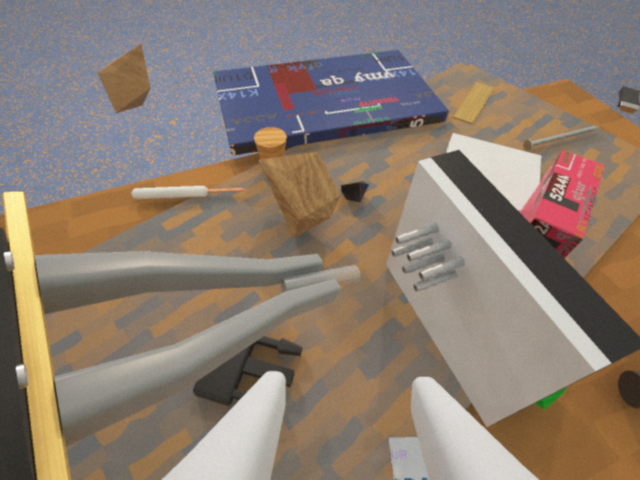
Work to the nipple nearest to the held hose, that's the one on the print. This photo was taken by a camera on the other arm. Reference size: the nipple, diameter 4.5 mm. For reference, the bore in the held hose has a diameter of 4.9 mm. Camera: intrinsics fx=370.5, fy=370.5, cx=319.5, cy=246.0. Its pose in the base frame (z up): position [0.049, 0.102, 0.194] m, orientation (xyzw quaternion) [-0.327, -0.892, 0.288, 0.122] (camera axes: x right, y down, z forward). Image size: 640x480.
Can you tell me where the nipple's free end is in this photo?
(393, 253)
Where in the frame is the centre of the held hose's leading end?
(356, 273)
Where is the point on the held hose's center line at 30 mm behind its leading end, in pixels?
(294, 285)
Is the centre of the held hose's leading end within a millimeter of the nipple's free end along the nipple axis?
no
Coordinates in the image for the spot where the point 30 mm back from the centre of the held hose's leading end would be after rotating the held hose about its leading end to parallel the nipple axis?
(292, 295)
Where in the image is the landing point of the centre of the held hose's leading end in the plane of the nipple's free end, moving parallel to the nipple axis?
(396, 259)
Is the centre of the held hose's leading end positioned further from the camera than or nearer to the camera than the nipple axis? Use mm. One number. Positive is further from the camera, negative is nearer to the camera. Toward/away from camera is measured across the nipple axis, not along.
-1.2
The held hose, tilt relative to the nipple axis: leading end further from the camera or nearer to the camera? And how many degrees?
further, 13°
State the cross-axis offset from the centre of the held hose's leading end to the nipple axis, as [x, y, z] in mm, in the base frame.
[-1.0, -3.2, 0.4]
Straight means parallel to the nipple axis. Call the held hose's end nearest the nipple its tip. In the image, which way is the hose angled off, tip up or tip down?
Tip down
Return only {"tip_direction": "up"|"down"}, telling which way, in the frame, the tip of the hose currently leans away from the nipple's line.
{"tip_direction": "down"}
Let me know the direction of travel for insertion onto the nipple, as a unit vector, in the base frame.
[-0.95, 0.31, 0.00]
